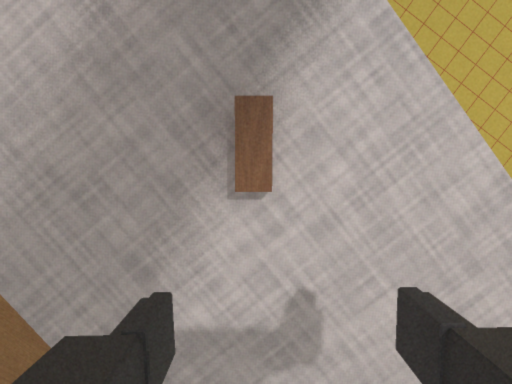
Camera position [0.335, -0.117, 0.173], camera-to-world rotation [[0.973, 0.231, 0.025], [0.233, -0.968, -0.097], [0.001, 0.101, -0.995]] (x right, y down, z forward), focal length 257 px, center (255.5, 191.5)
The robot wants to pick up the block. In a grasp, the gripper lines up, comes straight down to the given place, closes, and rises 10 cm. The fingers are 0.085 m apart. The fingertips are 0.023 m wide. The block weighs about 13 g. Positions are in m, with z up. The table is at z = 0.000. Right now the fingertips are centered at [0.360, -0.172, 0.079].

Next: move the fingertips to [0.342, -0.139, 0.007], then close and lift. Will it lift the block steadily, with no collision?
Yes.
